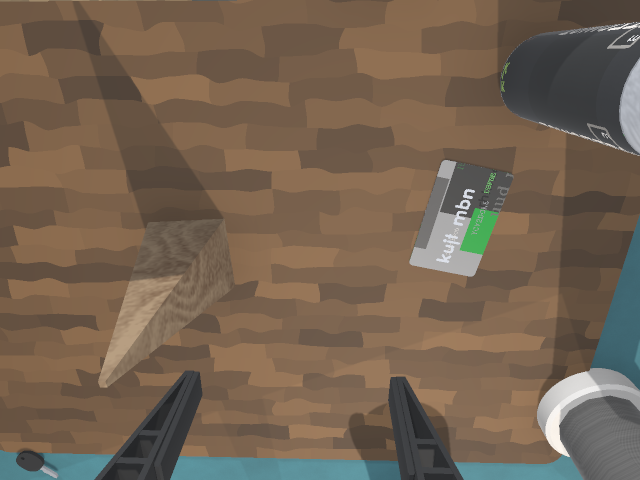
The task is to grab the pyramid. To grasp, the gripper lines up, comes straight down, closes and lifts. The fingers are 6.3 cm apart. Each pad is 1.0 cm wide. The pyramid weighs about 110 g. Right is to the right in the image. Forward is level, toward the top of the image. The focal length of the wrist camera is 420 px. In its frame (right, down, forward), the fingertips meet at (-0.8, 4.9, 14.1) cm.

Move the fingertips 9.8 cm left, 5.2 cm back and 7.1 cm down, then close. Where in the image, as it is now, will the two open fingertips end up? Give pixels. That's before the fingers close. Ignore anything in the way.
(71, 359) and (186, 363)

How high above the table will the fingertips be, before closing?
11.9 cm

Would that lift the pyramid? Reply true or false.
true

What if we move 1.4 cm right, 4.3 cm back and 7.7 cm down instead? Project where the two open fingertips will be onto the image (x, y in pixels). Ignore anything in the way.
(275, 343) and (391, 347)

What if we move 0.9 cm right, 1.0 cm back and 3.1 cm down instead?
(246, 347) and (398, 352)

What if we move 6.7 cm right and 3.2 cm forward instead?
(409, 303) and (620, 308)

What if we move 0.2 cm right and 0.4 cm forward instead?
(206, 374) and (395, 380)
